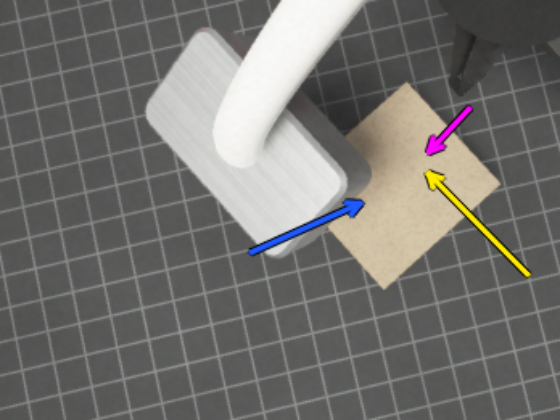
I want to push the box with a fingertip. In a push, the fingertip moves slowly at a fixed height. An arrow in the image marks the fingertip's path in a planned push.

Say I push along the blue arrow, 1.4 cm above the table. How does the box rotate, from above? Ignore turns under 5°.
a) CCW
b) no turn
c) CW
b
